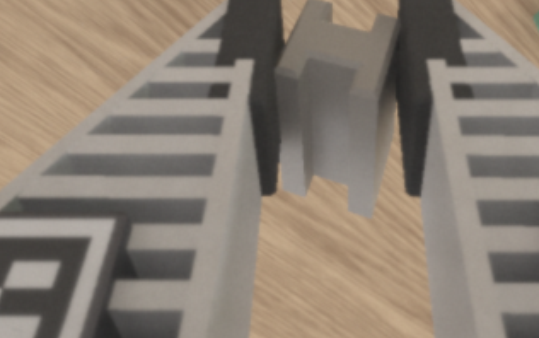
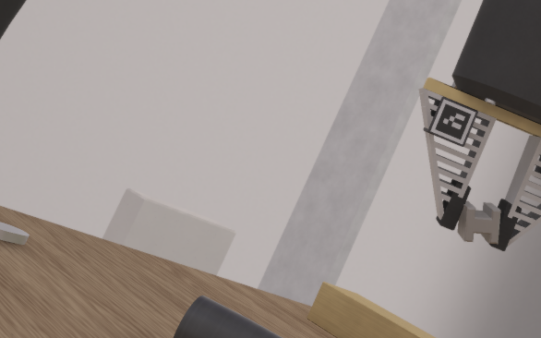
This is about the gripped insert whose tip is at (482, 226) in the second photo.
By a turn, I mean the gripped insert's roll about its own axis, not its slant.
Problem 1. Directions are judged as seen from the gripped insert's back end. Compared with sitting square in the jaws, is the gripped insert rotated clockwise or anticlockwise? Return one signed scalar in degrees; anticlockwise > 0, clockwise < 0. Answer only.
-17.5

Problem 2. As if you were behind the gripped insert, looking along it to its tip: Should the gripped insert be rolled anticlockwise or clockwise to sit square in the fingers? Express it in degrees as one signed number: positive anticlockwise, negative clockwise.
17.5

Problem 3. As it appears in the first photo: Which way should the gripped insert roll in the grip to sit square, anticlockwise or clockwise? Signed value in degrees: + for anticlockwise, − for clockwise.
17.5

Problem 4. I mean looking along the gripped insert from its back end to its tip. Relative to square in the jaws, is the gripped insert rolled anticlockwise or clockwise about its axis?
clockwise
